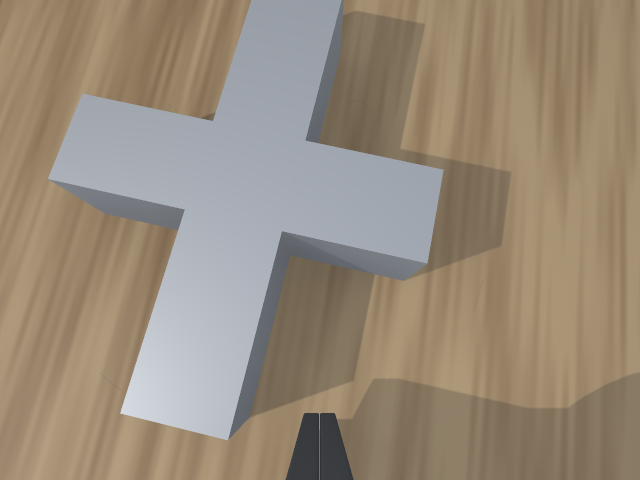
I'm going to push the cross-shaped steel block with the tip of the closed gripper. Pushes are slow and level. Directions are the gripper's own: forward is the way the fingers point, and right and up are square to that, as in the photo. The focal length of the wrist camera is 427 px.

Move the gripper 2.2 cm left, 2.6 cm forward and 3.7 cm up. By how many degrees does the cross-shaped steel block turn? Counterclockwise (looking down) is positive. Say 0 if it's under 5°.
-13
